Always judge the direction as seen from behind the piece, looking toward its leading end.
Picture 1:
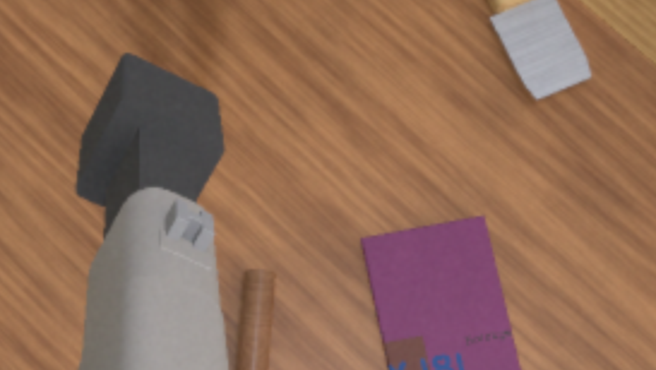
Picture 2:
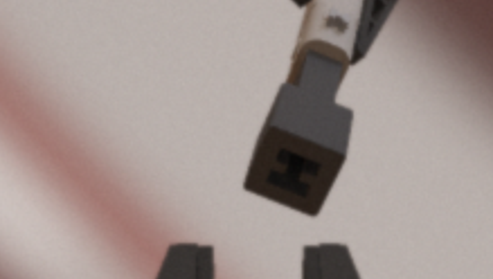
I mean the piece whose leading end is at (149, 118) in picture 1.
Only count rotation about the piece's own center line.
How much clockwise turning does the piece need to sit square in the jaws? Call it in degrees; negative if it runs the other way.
-26

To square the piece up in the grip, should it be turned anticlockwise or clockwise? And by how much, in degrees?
anticlockwise, 26 degrees
